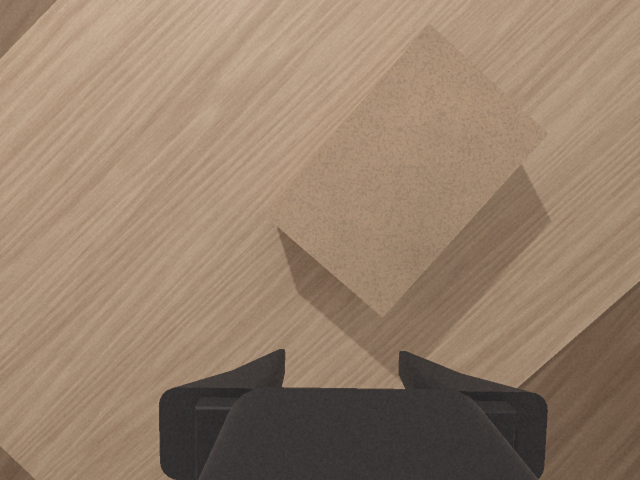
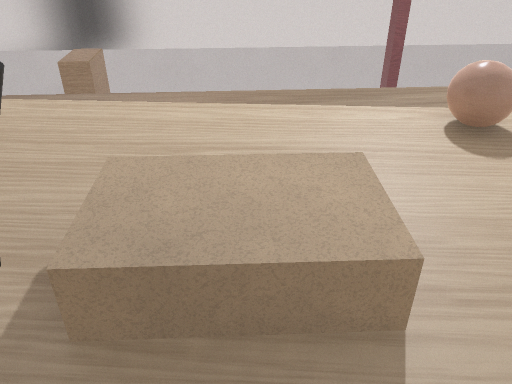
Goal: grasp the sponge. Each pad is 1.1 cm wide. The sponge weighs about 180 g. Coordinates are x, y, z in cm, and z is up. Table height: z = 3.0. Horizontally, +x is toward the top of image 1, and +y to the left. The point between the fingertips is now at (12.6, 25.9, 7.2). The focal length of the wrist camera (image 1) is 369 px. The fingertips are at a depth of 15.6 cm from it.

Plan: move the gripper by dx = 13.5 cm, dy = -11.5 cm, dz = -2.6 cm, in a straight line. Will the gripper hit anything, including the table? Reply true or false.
true

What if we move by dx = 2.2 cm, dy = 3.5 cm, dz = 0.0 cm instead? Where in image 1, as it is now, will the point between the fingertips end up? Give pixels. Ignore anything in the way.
(258, 309)

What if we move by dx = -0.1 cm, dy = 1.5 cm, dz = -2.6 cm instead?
(307, 341)
